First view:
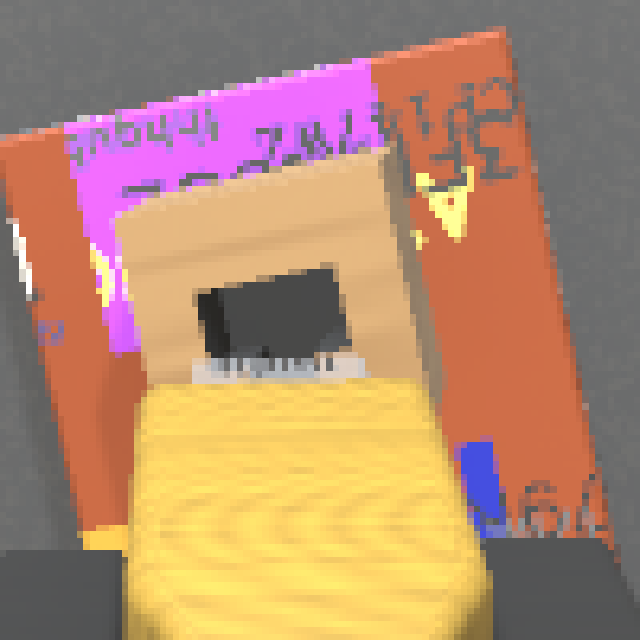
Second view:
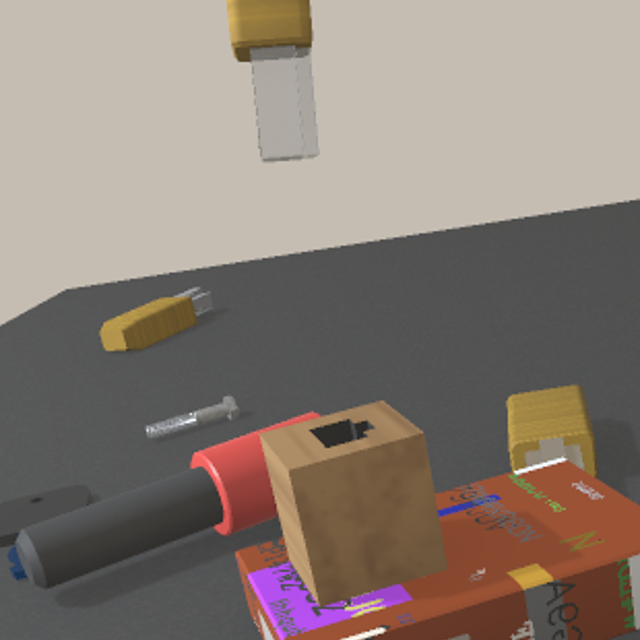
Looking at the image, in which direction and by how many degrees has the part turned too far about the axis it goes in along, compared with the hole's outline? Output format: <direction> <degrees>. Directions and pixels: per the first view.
clockwise 11.1

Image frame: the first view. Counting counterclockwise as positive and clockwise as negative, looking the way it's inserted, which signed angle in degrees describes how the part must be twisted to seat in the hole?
11.1°

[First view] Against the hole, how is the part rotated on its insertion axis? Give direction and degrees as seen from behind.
Clockwise 11.1°

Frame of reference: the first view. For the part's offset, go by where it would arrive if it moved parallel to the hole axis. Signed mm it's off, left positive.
-4.9 mm

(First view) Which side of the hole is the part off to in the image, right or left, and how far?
Right, 4.9 mm

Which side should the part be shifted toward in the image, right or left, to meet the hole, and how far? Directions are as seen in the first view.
Left, 4.9 mm

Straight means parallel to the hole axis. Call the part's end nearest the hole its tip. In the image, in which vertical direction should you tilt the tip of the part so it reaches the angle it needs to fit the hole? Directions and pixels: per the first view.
Down

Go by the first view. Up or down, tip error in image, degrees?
Up 6.6°

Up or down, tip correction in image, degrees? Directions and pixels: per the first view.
Down 6.6°

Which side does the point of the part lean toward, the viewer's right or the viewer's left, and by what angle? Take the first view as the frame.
The viewer's left, 7.7°

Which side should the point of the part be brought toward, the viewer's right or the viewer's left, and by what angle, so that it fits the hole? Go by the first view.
The viewer's right, 7.7°

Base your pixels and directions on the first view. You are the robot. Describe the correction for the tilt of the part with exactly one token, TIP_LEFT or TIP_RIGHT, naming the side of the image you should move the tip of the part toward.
TIP_RIGHT
